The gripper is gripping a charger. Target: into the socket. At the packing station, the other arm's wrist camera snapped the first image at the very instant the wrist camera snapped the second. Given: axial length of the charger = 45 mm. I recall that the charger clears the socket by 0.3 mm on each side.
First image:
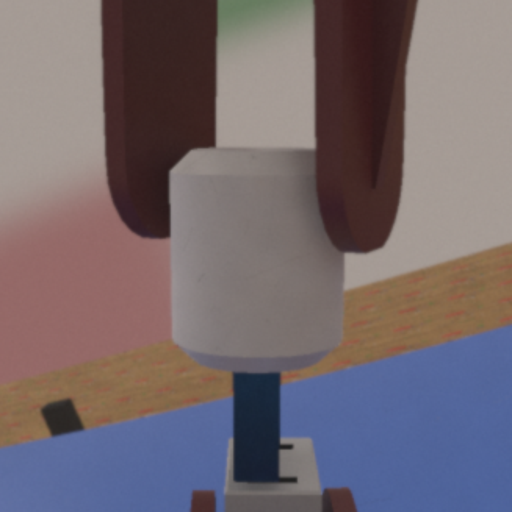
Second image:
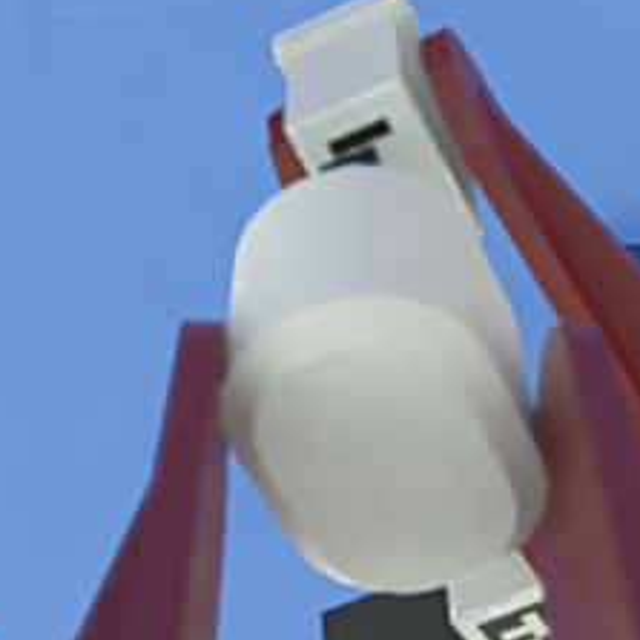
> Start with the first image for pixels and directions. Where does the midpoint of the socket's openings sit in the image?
(271,462)
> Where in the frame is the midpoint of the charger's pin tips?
(257,463)
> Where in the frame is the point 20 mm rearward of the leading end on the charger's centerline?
(258,330)
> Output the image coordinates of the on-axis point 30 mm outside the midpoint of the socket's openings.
(273,261)
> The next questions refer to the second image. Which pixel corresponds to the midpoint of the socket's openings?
(386,185)
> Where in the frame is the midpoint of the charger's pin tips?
(374,207)
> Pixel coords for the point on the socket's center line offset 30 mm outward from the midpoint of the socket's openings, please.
(396,345)
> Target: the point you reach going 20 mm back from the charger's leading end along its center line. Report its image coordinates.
(379,309)
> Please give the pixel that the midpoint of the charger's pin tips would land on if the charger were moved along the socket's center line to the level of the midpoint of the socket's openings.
(374,205)
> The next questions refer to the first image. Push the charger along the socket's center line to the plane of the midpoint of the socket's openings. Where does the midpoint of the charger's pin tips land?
(257,466)
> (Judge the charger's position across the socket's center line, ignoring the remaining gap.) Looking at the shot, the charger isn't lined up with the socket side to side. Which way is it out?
Left
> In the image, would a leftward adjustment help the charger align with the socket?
No
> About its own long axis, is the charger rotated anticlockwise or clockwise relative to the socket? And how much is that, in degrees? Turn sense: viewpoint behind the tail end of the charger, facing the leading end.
2° clockwise
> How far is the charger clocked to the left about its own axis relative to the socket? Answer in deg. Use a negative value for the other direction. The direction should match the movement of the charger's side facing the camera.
2
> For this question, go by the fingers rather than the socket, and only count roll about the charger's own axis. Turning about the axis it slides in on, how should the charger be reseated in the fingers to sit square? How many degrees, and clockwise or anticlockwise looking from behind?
26 degrees clockwise
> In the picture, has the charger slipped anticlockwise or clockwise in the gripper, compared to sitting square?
anticlockwise
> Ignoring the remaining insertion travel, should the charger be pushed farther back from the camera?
Yes.
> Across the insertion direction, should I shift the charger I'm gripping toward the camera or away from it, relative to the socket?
I should shift it away from the camera.
